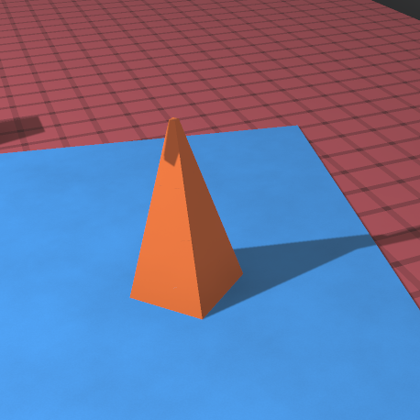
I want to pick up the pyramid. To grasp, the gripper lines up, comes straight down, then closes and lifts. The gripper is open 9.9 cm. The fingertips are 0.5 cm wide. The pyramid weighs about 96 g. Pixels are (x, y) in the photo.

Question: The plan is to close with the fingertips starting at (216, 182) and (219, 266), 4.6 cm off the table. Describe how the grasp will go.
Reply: It slips out as the fingers close.
